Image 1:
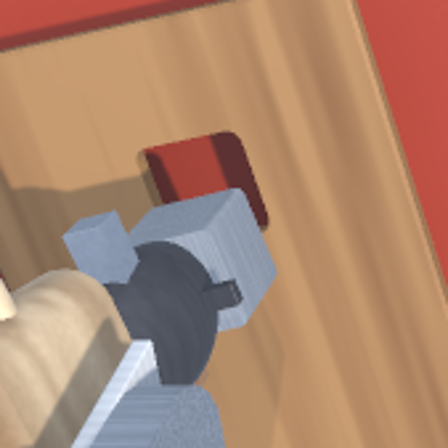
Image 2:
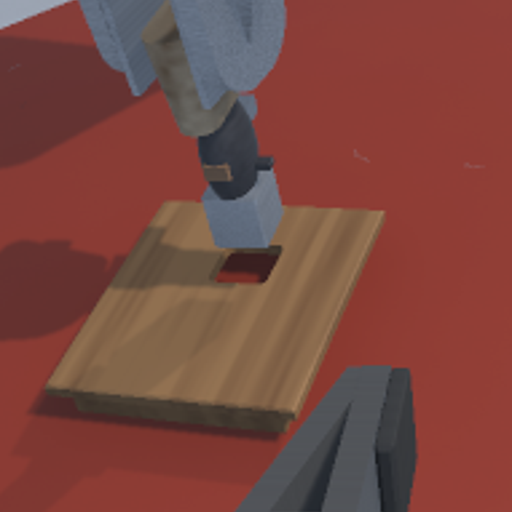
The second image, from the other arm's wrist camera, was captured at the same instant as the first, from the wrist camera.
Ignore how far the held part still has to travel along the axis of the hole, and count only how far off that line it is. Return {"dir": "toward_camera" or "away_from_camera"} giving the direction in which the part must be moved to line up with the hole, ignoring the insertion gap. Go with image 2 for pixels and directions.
{"dir": "away_from_camera"}
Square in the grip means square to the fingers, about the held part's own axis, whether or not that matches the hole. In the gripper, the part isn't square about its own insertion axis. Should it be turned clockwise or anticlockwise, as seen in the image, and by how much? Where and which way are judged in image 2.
clockwise, 15°
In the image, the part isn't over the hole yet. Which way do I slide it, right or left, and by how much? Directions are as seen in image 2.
Left, 2 mm
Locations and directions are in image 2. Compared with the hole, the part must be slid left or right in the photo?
Left
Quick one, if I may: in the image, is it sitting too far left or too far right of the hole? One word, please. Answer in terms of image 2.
right
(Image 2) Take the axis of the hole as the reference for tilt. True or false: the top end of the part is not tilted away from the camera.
True
